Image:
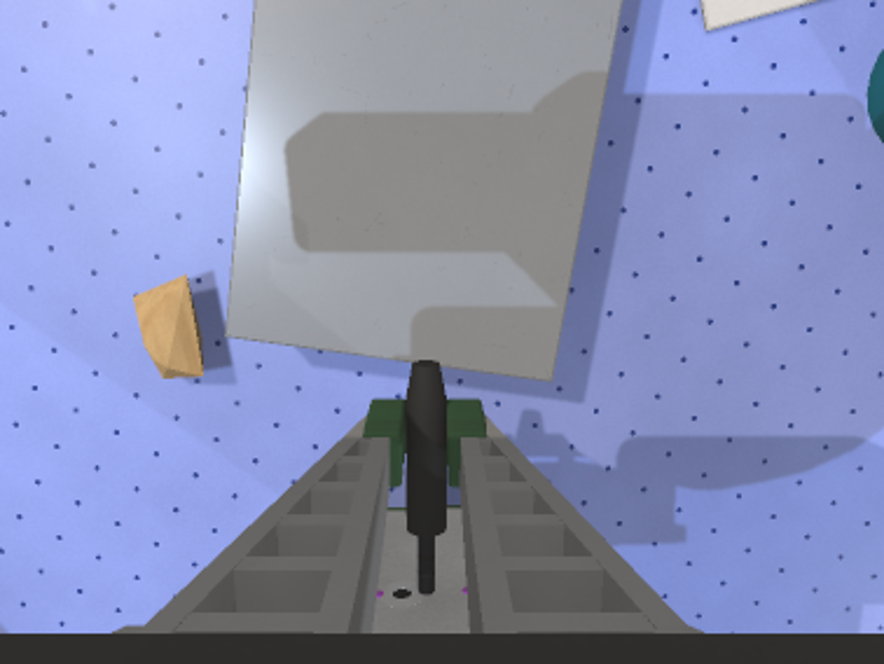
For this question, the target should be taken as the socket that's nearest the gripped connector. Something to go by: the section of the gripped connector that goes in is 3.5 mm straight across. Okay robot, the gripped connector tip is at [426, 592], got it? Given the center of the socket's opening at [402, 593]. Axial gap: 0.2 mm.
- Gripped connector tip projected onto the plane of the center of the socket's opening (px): [426, 593]
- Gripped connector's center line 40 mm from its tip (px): [426, 401]
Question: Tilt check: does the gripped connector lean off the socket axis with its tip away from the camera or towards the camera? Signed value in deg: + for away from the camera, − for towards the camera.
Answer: 0
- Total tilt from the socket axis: 2°
